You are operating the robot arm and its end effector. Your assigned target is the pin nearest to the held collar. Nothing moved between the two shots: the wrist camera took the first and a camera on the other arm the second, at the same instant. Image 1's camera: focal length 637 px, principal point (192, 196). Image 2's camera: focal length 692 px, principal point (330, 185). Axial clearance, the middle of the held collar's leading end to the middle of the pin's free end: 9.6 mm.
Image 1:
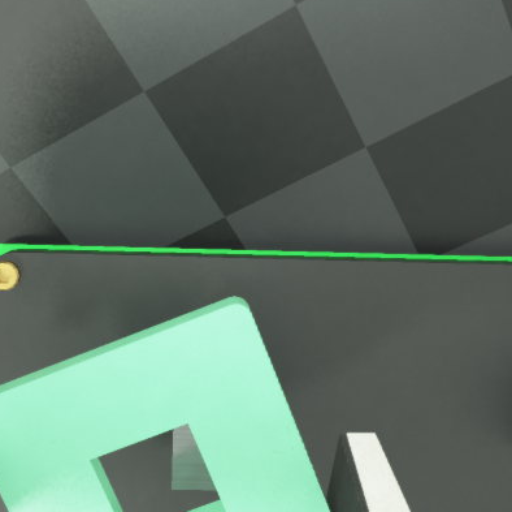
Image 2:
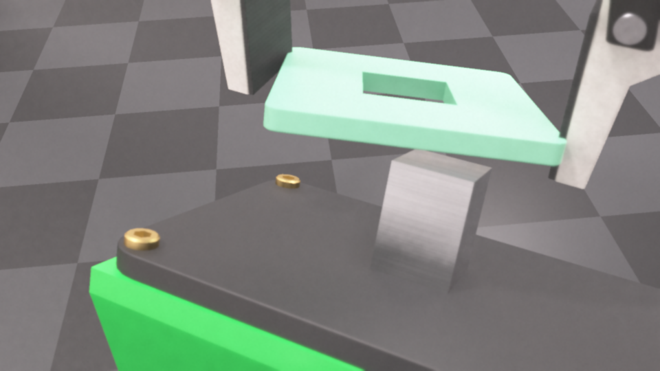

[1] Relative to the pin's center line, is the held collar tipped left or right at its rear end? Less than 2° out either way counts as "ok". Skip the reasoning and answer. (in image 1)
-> ok
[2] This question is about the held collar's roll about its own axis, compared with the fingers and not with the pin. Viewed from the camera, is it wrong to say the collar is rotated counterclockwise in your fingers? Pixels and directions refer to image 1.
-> No
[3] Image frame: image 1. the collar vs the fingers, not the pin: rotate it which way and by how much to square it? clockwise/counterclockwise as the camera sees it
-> clockwise, 23°
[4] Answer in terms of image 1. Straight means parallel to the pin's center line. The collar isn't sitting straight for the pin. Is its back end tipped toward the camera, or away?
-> Away
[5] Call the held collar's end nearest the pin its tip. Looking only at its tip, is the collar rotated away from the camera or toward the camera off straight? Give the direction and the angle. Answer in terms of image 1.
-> Toward the camera, 7°
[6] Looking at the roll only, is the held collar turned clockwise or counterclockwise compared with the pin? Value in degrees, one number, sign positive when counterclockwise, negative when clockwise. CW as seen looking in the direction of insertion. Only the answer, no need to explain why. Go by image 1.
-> 23
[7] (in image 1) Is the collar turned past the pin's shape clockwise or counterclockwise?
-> counterclockwise
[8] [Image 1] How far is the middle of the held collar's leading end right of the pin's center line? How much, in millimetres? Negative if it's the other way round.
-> -11
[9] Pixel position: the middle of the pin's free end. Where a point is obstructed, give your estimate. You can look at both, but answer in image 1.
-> (215, 448)
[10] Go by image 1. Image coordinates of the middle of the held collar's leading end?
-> (159, 472)
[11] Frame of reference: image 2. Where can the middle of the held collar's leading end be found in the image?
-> (403, 107)
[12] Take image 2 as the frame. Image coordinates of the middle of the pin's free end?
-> (443, 164)
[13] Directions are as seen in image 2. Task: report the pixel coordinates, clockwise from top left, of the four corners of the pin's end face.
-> (391, 160), (417, 148), (492, 167), (474, 182)
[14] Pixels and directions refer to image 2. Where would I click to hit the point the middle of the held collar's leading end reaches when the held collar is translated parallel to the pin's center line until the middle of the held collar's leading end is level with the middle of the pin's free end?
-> (394, 151)
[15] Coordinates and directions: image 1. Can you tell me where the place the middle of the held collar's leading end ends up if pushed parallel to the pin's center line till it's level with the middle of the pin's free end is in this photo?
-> (161, 448)
